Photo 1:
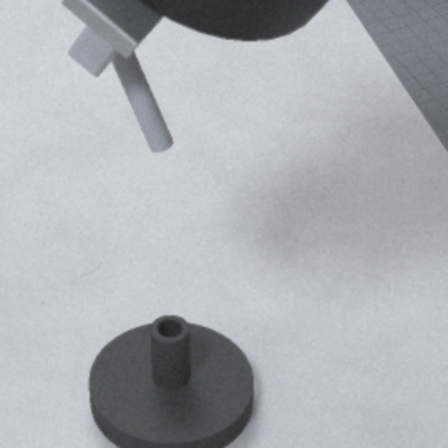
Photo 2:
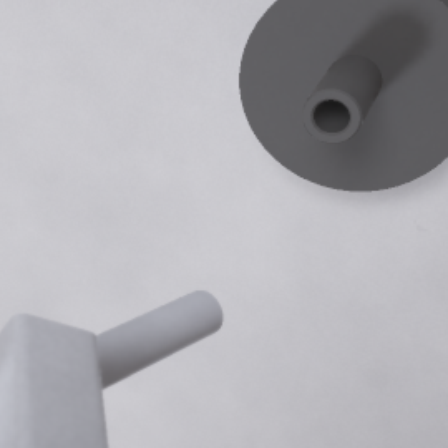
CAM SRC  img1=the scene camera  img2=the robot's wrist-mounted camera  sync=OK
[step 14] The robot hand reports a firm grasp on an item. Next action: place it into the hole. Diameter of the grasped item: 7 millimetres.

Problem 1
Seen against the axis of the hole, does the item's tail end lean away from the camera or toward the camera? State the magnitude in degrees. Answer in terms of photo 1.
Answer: away, 8°
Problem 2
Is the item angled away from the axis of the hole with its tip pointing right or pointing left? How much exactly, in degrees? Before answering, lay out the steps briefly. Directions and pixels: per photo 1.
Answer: Tip at [162, 145]
20 mm back along its center line: [136, 88]
If it were straight, that would be at [160, 89]
The difference has a component of 24.1 px left
At about 3.59 px/mm, that's 24.1 / 3.59 = 6.7 mm
Its tail end leans asin(6.7 / 20) = 20° that way, so its tip points right
So: right, 20°
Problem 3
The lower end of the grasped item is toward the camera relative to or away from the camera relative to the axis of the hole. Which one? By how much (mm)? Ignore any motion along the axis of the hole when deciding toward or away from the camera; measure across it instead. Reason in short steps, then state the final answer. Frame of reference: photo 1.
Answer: Photo 1: tip at [162, 145], hole at [170, 327]
Photo 2: tip at [204, 312], hole at [331, 117]
Let g be the gap along the axis, d the offset away from photo 1's camera, and s the offset to the right in photo 1
s ≈ -1.2 mm
In photo 1 it looks 51.9 mm out along the axis: 0.7 g + 0.71 d = 51.9
In photo 2 it looks 33.7 mm out along the axis: 0.43 g - 0.86 d - 0.27 s = 33.7
Solving: g = 75.3 mm, d = -1.2 mm
So: toward, 1.2 mm
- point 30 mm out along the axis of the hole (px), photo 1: [168, 258]
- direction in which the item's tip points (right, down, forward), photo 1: [0.39, 0.79, 0.47]
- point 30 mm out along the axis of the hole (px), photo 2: [293, 178]
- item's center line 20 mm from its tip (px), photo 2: [113, 355]
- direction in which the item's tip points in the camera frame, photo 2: [0.74, -0.25, 0.62]
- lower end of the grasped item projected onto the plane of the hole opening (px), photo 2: [324, 121]
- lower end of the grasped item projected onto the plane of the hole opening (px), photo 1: [166, 330]
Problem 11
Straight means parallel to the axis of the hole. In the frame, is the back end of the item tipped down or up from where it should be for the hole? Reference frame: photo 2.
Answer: up
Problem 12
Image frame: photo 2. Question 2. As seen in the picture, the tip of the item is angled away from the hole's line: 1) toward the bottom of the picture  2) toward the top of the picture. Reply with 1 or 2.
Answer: 1
